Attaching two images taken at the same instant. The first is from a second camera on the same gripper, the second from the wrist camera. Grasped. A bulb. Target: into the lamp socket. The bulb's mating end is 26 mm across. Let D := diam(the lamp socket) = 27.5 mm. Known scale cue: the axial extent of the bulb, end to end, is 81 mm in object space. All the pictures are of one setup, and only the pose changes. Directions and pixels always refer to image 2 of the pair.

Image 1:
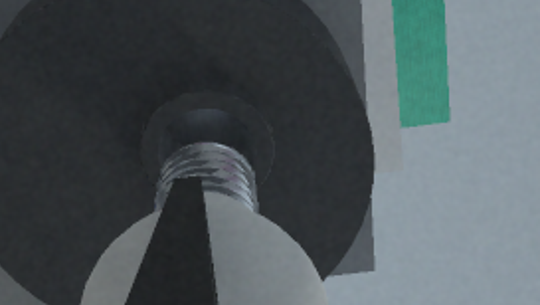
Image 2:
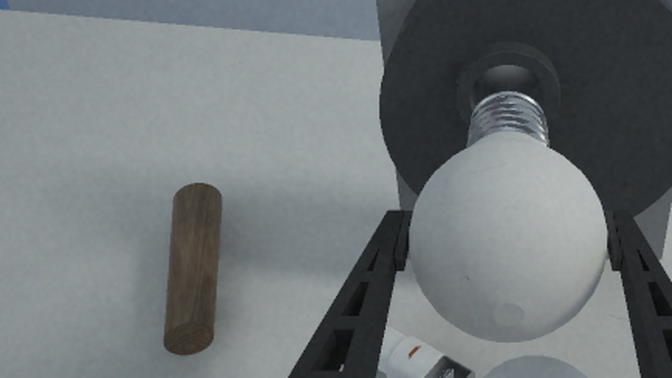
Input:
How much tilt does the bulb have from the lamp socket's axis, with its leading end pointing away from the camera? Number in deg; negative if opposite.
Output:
0.0
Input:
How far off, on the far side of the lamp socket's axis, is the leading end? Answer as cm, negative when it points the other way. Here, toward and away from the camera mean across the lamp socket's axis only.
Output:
0.00

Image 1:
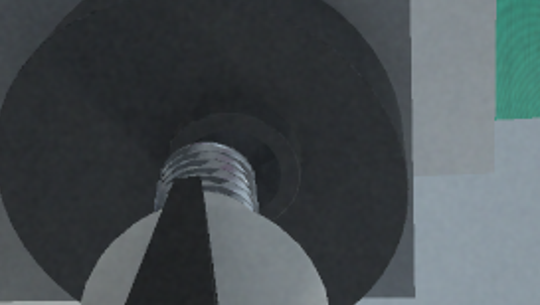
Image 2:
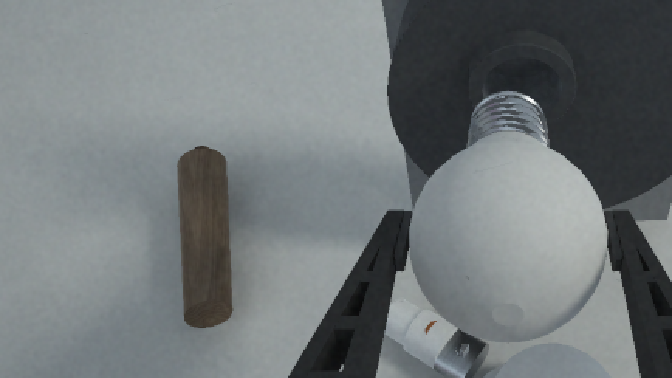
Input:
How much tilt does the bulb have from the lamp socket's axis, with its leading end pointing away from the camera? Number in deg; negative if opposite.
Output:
+9.2
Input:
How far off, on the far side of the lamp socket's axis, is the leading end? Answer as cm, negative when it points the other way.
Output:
+0.42

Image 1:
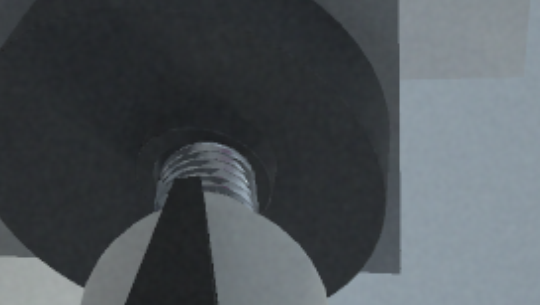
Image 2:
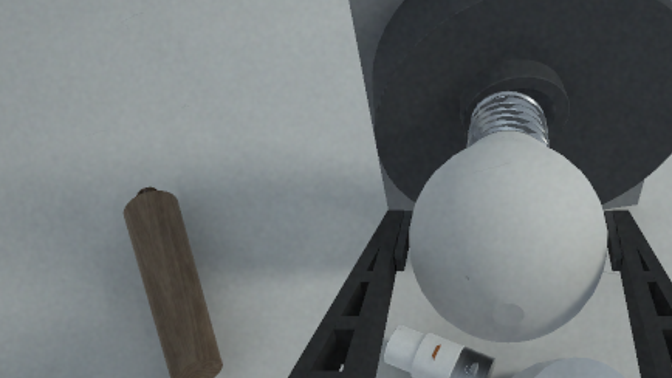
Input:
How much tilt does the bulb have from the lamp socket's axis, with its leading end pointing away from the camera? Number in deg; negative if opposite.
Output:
+15.7
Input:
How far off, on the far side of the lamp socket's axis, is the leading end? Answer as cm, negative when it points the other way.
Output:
-0.35

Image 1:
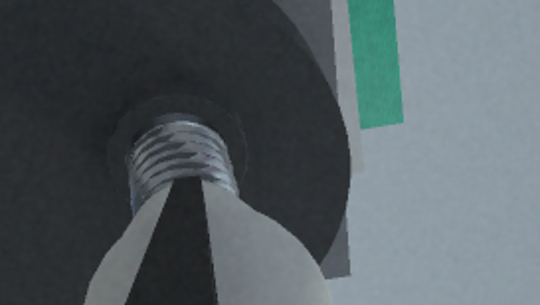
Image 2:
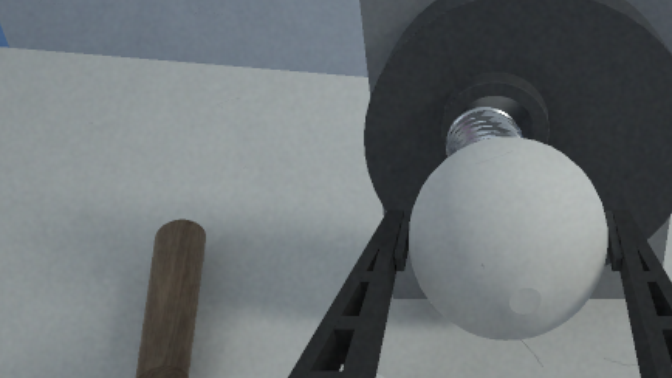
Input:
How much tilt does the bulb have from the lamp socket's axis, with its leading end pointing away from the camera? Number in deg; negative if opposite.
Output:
+3.9
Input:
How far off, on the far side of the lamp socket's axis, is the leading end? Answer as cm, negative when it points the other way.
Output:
-0.03
